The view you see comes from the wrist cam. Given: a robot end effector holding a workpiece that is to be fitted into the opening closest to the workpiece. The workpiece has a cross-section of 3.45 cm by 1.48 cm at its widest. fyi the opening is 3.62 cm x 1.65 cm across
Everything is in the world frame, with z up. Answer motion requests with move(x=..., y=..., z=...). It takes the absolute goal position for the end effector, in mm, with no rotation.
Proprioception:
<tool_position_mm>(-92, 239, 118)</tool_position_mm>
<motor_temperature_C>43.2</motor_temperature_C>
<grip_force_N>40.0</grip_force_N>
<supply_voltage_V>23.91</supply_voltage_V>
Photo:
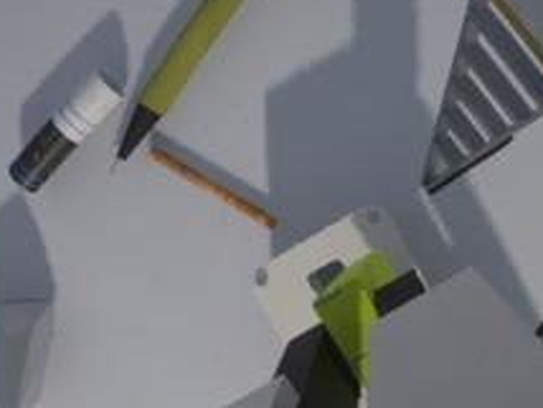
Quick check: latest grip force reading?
40.0 N
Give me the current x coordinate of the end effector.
-92
